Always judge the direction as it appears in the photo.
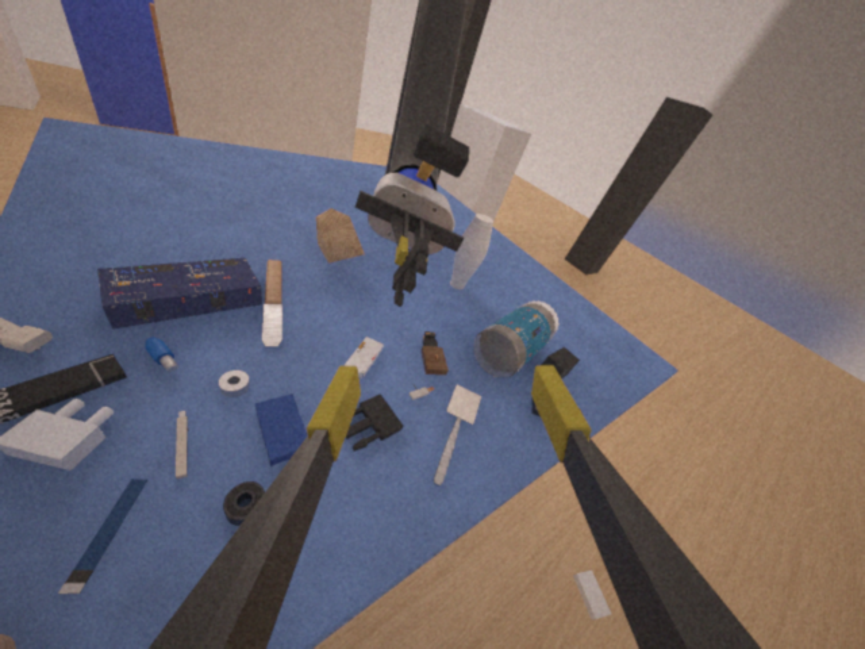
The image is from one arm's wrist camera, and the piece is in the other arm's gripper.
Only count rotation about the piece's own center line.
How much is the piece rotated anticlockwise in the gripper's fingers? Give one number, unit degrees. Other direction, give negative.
-10
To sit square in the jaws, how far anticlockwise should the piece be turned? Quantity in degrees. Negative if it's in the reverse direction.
10
